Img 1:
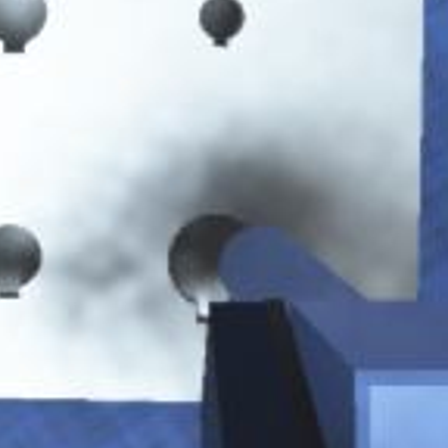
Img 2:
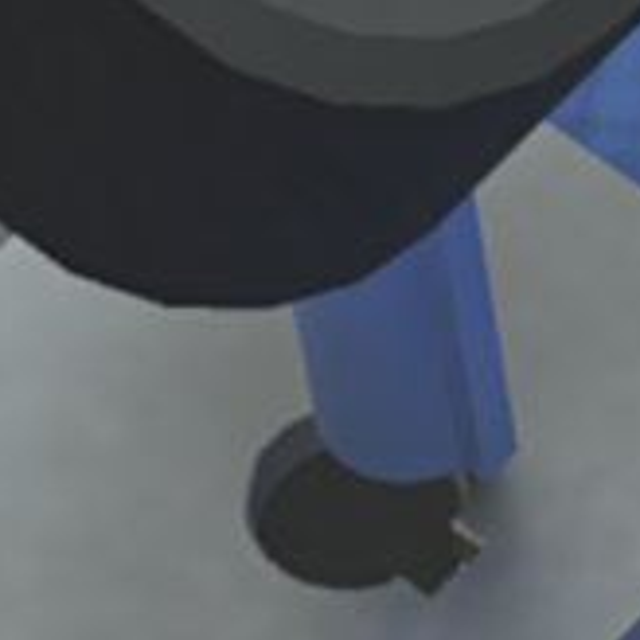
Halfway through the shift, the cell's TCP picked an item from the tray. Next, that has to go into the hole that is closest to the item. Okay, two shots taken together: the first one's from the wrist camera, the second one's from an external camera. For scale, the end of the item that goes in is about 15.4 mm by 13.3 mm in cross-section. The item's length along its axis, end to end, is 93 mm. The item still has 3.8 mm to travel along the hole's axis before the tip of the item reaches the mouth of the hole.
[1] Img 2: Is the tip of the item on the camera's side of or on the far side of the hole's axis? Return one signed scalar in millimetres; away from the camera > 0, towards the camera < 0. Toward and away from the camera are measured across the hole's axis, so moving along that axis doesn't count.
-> 4
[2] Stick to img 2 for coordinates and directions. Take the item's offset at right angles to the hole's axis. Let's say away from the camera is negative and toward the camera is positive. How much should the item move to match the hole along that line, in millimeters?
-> +4 mm
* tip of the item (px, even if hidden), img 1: [260, 267]
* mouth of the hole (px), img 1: [216, 261]
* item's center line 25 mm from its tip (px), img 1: [294, 302]
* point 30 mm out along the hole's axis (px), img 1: [250, 303]
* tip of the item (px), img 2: [409, 407]
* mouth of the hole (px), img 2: [354, 496]
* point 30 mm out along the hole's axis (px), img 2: [306, 260]
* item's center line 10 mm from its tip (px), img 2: [394, 330]
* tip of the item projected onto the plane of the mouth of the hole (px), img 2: [415, 437]
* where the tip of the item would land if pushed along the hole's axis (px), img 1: [256, 262]
